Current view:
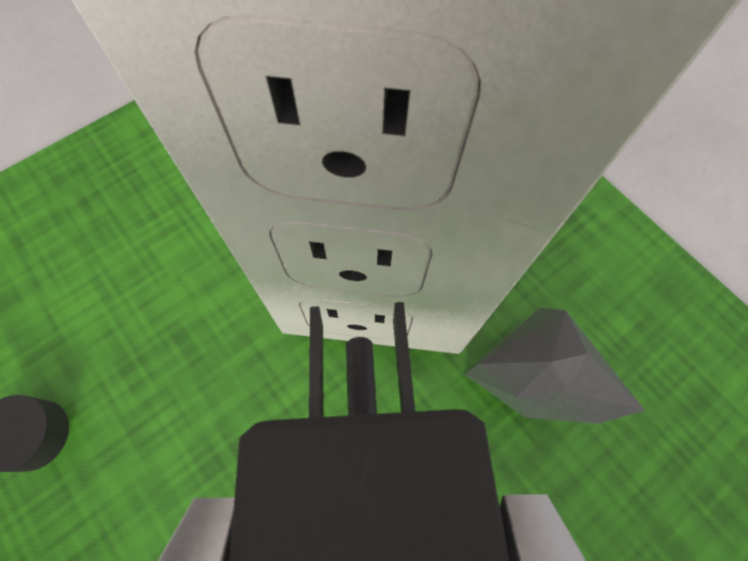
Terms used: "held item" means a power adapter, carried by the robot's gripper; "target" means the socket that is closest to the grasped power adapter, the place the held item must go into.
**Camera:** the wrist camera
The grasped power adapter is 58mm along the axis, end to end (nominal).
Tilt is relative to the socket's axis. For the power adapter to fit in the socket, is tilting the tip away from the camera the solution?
No

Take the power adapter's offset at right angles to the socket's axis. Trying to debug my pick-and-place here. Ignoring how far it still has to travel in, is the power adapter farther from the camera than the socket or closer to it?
Closer

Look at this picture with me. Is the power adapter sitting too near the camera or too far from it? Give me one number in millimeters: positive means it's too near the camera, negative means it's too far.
+12 mm

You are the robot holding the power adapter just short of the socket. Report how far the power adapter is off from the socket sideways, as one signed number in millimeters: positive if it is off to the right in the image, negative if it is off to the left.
+3 mm

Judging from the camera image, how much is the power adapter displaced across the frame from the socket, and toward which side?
3 mm toward the right

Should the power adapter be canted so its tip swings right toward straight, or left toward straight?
Right

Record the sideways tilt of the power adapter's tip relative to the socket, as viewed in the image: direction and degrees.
Left, 9°
